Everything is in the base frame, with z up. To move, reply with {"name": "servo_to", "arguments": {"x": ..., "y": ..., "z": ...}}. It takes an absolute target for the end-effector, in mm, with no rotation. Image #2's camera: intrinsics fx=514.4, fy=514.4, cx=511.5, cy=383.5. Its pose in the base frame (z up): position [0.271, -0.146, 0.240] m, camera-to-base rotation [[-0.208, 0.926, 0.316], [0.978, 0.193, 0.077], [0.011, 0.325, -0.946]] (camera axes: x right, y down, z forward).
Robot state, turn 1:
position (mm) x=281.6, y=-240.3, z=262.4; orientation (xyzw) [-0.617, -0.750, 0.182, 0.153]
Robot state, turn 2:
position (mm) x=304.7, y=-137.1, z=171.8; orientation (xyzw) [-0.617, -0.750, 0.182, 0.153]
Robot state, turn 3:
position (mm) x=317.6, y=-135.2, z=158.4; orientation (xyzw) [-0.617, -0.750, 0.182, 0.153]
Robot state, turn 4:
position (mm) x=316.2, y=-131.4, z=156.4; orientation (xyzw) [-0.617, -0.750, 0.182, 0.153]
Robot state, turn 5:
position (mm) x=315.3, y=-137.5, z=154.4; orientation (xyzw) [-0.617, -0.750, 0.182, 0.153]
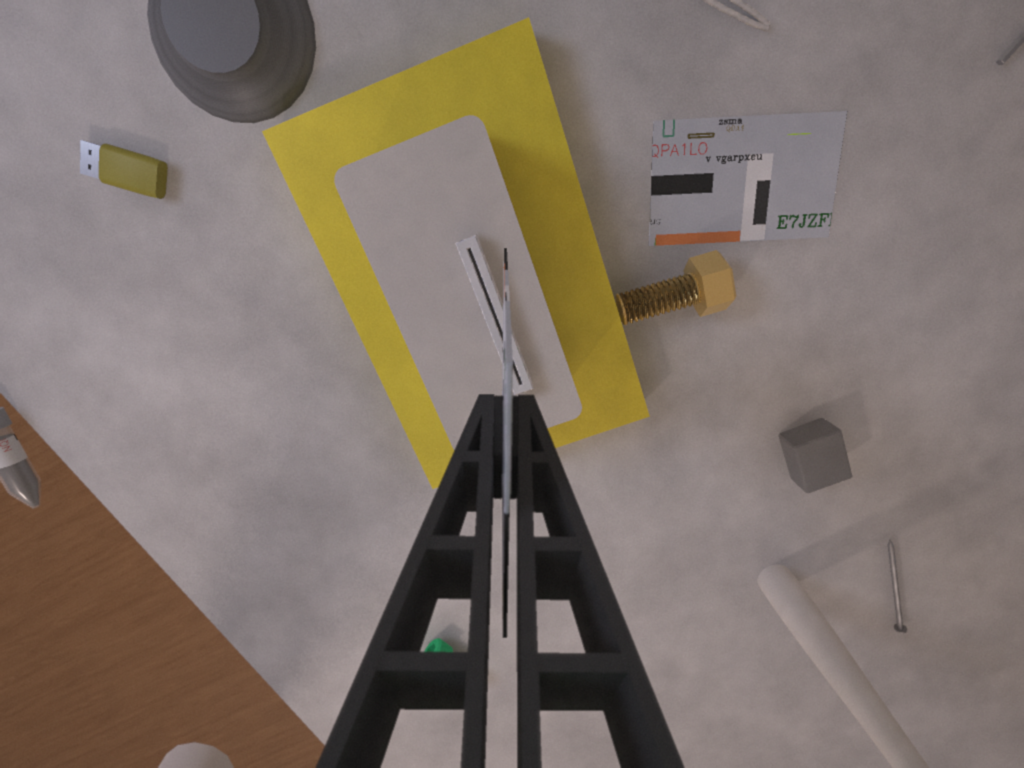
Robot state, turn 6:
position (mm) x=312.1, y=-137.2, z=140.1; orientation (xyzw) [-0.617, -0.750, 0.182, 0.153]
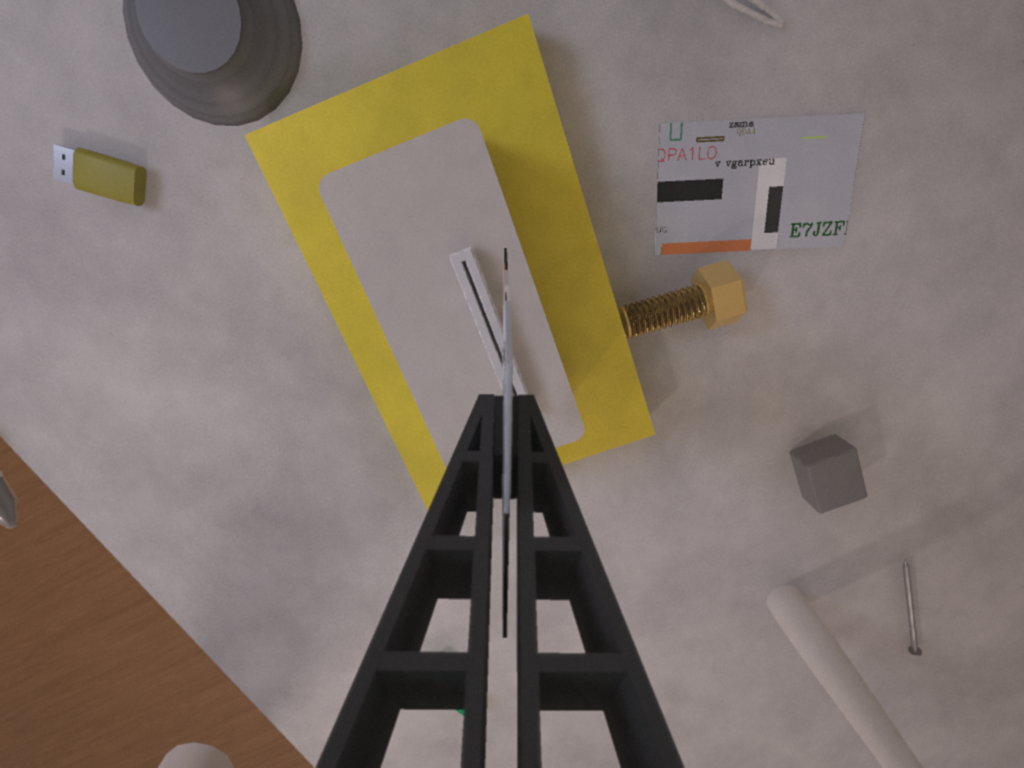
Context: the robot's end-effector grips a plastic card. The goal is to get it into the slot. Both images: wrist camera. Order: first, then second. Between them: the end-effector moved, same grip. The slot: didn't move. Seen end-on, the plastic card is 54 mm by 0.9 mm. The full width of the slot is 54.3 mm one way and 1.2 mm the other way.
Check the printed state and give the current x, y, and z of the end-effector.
x=312.1, y=-137.2, z=140.1

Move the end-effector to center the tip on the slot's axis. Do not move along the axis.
{"name": "servo_to", "arguments": {"x": 317.4, "y": -140.2, "z": 140.1}}

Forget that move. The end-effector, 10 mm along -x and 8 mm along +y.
{"name": "servo_to", "arguments": {"x": 302.1, "y": -129.2, "z": 140.1}}

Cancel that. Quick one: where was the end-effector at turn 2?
x=304.7, y=-137.1, z=171.8
